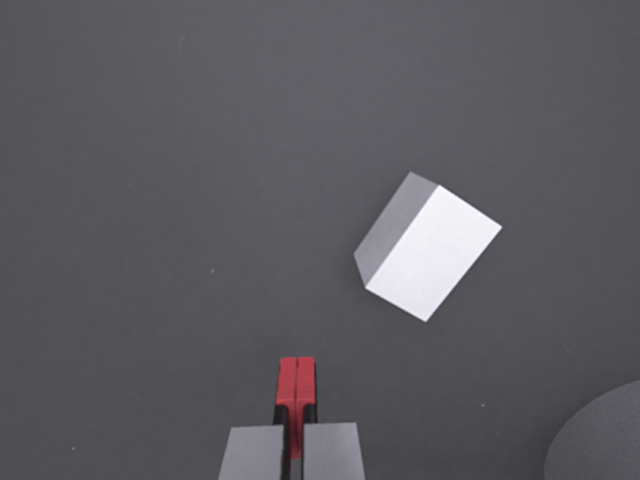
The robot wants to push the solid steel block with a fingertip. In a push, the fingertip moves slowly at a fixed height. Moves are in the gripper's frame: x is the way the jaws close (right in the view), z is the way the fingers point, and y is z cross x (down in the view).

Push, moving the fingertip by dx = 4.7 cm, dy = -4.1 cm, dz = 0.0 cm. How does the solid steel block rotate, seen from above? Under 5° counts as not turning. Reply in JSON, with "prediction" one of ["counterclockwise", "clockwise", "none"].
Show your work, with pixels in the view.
The push goes from (298, 384) to (427, 287).
In the view, it goes mostly right.
The center of mass is at (417, 242). Projected to the push's height, it's at (427, 253).
The push's line passes below the center of mass.
Pushing right, below the center of mass, turns it counterclockwise.
Answer: {"prediction": "counterclockwise"}
